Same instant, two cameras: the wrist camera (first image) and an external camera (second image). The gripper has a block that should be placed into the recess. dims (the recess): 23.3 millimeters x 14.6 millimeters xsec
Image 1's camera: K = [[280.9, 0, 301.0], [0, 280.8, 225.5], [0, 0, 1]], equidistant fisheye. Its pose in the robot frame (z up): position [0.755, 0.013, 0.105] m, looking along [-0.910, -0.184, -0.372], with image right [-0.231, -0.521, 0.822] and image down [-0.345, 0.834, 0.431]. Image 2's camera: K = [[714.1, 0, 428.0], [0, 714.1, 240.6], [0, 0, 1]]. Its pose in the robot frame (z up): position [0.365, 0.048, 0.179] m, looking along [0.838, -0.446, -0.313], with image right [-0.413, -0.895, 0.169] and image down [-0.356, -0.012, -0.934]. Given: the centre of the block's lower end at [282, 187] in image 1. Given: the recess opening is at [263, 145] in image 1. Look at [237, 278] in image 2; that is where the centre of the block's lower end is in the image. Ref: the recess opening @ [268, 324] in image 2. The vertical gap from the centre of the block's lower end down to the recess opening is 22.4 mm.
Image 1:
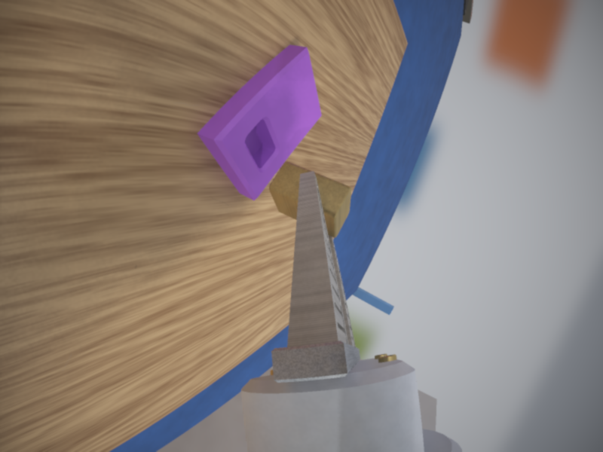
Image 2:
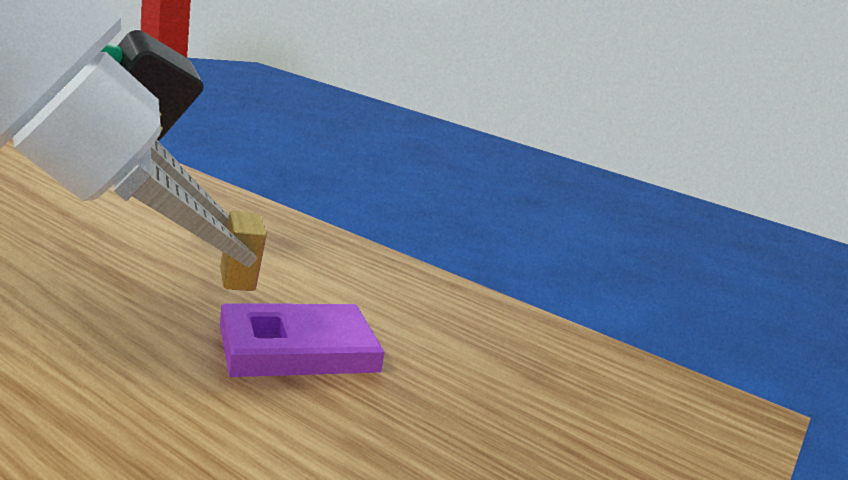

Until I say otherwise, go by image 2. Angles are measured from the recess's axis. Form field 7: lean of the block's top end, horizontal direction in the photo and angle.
Right, 5°

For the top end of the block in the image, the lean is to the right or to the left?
right

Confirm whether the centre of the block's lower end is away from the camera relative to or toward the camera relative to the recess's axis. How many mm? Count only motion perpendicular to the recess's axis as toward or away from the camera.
1.6 mm toward

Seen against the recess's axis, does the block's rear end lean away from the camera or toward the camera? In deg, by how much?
4 degrees toward

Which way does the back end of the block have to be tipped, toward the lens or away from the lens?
Away from the lens
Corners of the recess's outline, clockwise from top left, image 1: [265, 118], [278, 150], [262, 171], [245, 140]
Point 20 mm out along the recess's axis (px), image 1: [298, 159]
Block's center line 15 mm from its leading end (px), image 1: [314, 201]
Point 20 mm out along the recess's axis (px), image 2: [273, 284]
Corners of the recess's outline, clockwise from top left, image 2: [249, 313], [280, 313], [288, 336], [255, 336]
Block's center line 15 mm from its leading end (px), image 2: [243, 247]
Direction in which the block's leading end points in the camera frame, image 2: [-0.26, 0.90, 0.36]
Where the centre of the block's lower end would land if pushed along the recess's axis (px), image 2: [233, 323]
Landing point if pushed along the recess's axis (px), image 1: [242, 169]

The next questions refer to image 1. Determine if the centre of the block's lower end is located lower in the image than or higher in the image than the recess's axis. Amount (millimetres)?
13.7 mm lower

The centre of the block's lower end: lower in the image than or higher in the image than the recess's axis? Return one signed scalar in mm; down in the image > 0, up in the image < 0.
13.7
